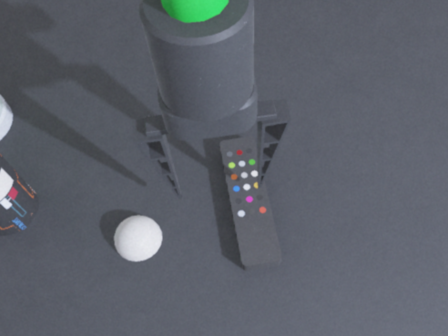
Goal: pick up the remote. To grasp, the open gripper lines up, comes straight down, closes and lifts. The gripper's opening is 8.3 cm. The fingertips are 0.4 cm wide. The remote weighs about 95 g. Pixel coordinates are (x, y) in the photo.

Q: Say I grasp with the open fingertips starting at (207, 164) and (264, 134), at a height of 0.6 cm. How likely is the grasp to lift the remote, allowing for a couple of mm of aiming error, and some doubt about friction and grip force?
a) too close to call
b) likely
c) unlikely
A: a
